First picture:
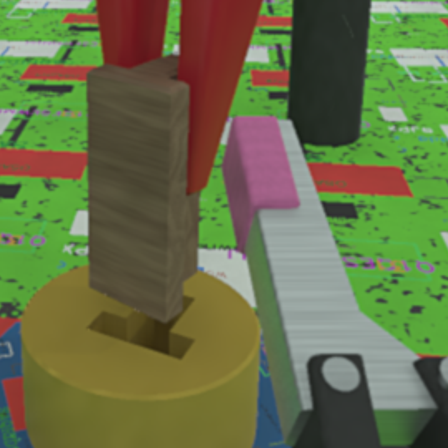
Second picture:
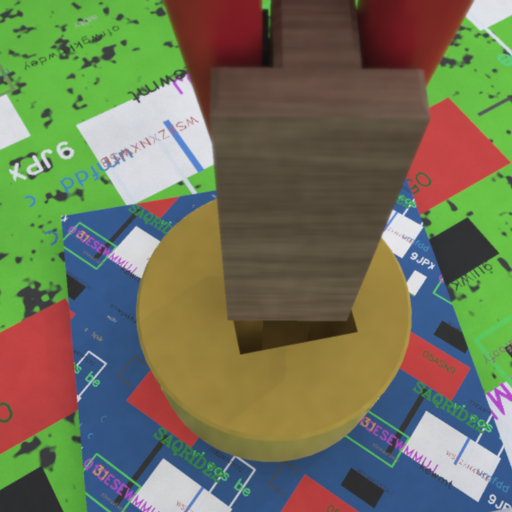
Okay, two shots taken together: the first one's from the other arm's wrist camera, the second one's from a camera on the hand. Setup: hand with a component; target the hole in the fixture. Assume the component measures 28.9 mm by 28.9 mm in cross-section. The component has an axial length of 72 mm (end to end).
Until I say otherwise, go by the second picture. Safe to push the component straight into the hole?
No. Turn the component 12 deg counterclockwise, as seen from its top. Then guide it straight in.
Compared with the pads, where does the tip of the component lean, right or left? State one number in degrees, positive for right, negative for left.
-1
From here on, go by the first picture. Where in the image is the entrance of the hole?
(154, 316)
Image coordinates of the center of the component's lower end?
(154, 287)
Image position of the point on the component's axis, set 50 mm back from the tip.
(157, 137)
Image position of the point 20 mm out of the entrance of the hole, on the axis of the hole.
(154, 260)
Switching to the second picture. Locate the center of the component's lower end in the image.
(285, 269)
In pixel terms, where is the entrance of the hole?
(286, 289)
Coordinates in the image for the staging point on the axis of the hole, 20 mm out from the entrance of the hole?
(290, 253)
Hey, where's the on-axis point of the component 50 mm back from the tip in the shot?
(303, 135)
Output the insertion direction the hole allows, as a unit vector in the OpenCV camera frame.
[-0.01, 0.38, 0.93]
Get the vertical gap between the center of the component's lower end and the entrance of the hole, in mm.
9.7 mm
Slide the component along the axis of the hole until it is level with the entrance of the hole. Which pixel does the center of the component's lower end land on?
(283, 286)
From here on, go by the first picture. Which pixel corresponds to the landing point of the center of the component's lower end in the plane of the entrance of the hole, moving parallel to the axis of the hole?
(154, 314)
